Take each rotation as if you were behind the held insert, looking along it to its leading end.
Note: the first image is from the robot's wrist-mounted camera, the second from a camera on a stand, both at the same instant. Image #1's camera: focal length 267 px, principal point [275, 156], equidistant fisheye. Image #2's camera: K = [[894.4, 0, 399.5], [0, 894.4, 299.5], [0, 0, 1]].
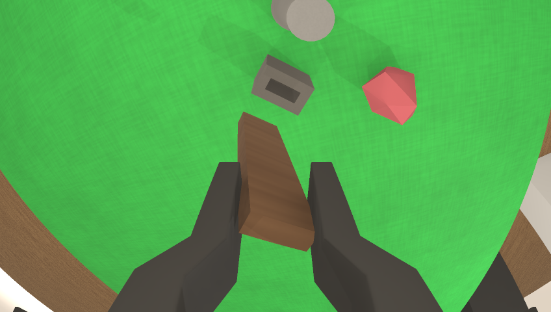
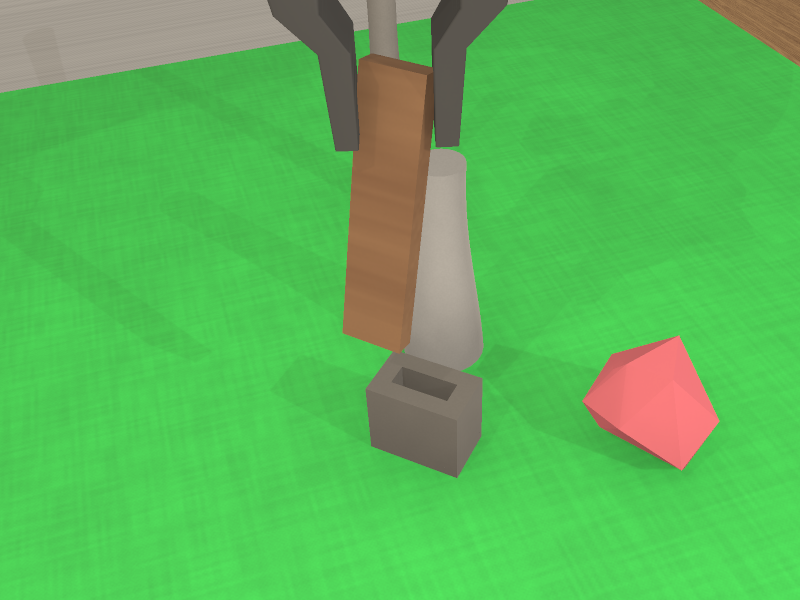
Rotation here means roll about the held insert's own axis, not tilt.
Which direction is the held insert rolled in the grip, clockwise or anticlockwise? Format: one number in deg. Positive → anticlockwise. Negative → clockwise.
-27
